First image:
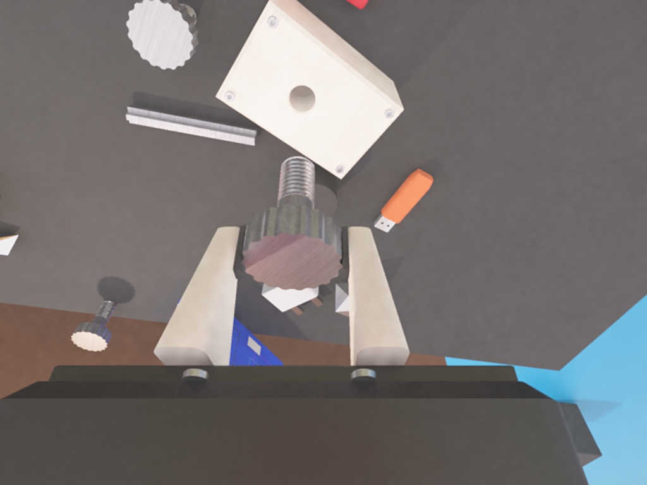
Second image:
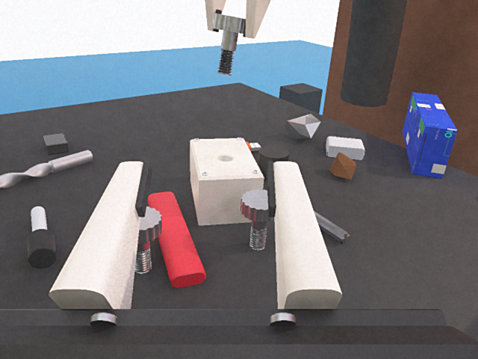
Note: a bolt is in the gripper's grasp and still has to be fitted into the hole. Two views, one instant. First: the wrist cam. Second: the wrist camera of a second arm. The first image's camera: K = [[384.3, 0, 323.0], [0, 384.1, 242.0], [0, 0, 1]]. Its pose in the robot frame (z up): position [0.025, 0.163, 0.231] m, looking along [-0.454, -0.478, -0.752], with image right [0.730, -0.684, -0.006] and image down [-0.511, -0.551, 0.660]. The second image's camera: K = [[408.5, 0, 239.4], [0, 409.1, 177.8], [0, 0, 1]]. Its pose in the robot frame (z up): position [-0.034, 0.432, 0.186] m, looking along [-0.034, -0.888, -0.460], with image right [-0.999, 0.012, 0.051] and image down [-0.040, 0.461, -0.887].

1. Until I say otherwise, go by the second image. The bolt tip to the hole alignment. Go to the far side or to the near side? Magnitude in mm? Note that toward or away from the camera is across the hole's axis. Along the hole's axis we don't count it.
Far side, 0.4 mm
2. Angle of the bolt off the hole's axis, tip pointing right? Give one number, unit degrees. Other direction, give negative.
-7
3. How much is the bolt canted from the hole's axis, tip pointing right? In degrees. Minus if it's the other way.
-7
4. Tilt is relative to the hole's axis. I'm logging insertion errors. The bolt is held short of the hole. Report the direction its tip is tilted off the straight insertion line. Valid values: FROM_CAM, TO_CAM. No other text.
TO_CAM
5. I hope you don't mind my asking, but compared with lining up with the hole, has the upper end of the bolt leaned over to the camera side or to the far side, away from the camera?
Far side
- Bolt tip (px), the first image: (298, 168)
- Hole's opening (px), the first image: (302, 99)
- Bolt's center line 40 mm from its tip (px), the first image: (292, 262)
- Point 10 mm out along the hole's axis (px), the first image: (301, 107)
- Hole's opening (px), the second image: (225, 157)
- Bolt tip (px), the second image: (224, 74)
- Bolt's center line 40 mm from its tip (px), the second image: (233, 18)
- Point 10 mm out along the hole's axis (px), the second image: (225, 146)
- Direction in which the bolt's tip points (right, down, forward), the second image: [-0.17, 0.93, 0.32]
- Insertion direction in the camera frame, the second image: [-0.05, 0.89, 0.46]
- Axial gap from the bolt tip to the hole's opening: 70.1 mm
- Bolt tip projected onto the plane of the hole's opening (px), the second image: (221, 157)
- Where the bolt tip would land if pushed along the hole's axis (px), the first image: (306, 94)
